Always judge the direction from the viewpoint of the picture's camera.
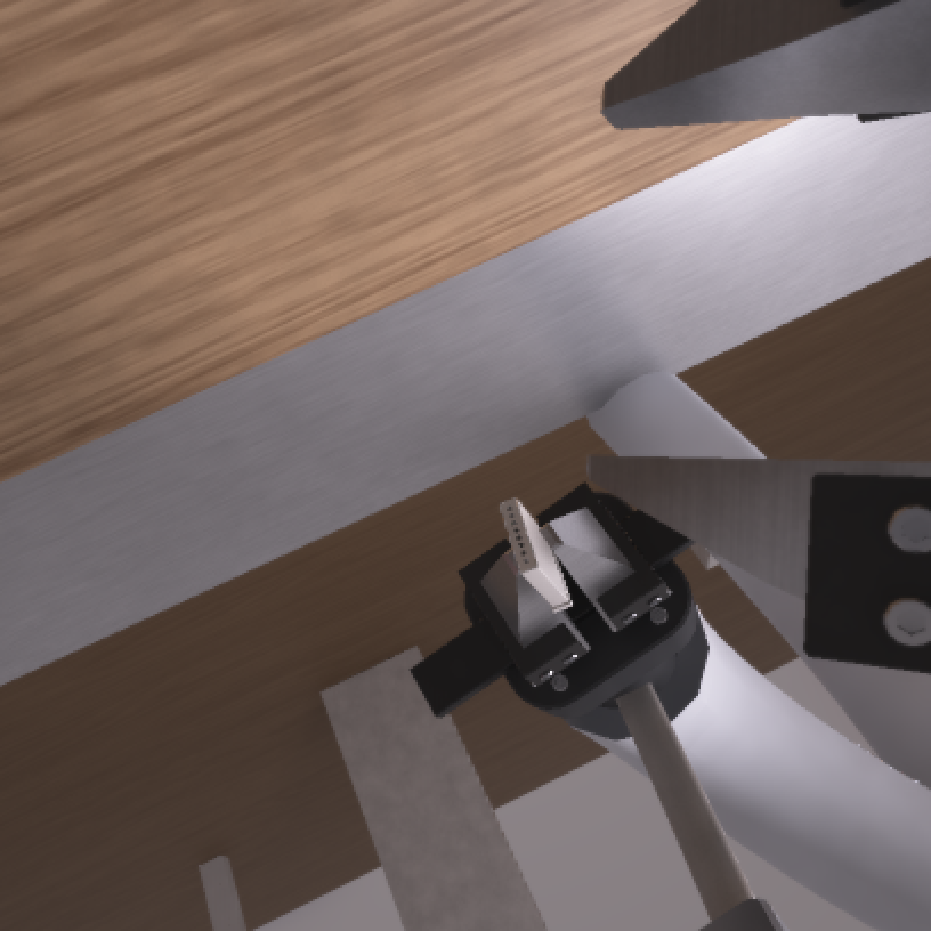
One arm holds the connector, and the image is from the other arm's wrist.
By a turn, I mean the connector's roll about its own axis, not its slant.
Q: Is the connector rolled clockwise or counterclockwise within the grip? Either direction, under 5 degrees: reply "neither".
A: Clockwise
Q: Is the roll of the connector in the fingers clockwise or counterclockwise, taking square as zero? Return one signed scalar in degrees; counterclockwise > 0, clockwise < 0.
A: -15.1
